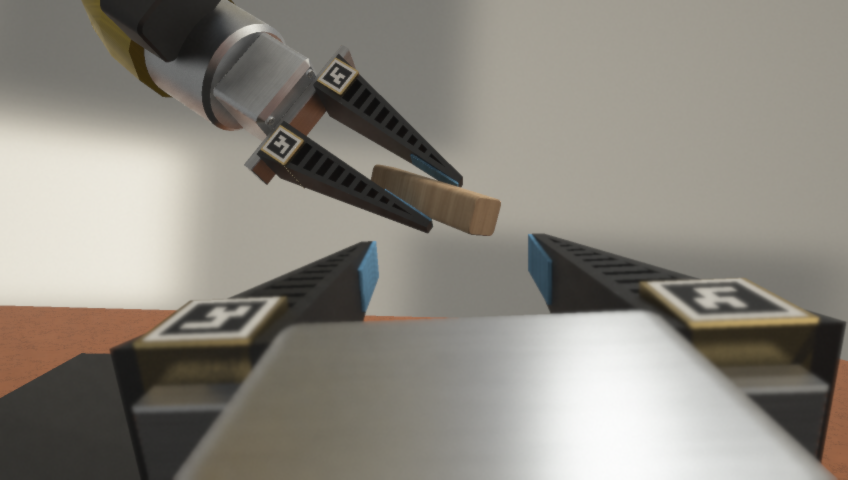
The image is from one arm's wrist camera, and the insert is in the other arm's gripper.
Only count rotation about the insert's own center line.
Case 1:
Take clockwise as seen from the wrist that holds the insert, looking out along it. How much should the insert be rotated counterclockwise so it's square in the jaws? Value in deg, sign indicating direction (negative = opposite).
30

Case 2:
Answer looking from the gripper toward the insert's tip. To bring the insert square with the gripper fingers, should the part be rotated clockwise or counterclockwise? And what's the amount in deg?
30° counterclockwise
